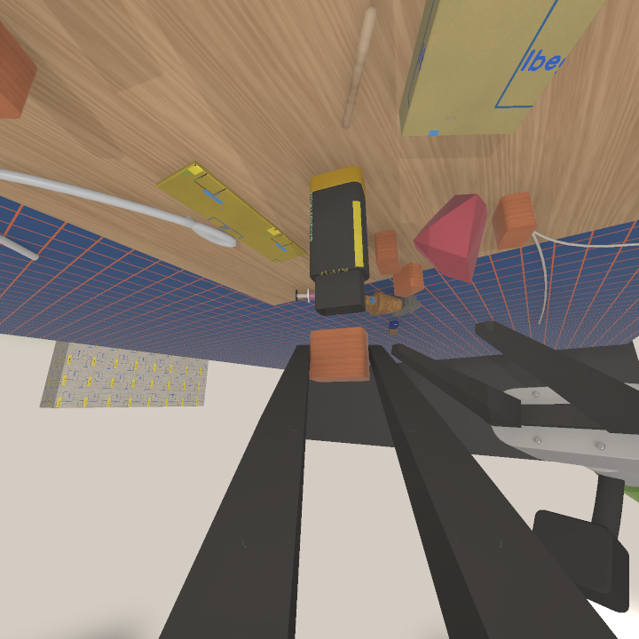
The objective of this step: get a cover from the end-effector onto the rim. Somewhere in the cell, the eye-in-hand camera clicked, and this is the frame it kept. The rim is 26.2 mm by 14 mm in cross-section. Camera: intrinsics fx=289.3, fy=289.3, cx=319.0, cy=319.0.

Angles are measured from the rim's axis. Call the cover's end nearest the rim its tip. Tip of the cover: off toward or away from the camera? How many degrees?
Away, 3°

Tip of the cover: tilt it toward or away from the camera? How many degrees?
Toward, 3°

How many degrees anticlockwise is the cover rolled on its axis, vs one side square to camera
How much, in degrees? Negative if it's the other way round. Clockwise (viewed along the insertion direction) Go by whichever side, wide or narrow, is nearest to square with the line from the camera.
15

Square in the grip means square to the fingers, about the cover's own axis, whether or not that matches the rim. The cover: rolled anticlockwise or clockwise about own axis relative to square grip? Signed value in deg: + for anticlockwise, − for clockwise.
19

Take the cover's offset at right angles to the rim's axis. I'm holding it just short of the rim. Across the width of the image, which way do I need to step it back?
To the right.
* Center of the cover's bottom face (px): [339, 333]
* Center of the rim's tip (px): [340, 310]
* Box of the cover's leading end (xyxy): [308, 326, 368, 338]
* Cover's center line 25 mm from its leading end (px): [339, 378]
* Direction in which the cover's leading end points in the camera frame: [0.01, -0.95, 0.32]
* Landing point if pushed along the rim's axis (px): [338, 312]
